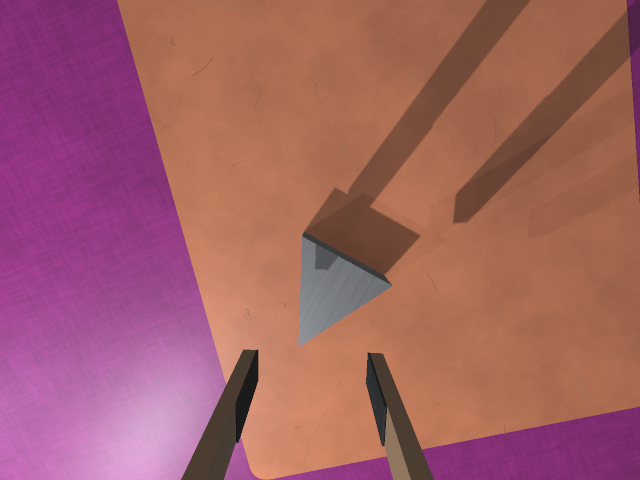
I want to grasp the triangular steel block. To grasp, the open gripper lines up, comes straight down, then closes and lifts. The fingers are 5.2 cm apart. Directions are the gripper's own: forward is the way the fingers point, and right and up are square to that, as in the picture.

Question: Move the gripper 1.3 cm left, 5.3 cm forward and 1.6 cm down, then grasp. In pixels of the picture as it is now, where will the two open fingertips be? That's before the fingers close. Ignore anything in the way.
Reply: (253, 344) and (333, 346)

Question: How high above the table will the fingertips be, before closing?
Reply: 1.0 cm

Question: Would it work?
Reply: No.

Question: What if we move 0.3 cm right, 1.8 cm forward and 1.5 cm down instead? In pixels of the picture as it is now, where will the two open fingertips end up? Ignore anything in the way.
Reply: (269, 371) and (365, 374)

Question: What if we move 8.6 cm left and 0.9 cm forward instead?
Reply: (90, 350) and (194, 353)
